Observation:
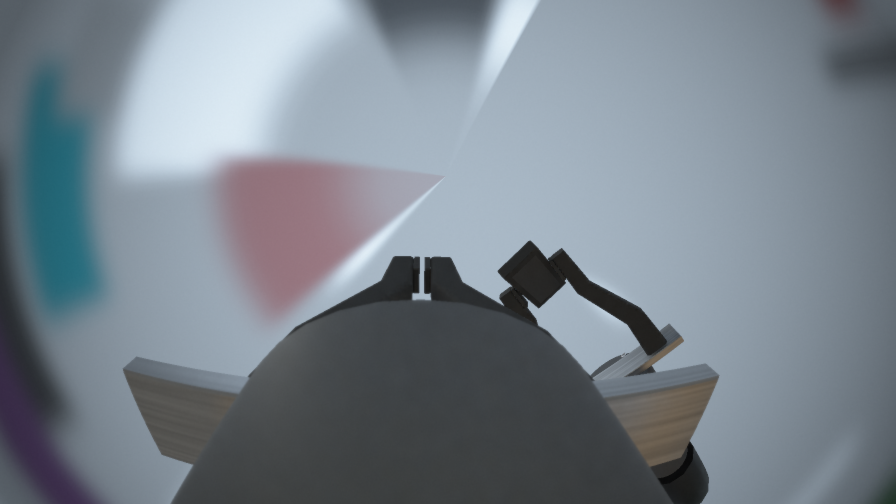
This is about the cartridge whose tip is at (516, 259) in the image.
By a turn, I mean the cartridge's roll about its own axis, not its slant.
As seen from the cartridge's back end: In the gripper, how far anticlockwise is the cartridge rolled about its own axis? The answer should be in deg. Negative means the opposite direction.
-9.0
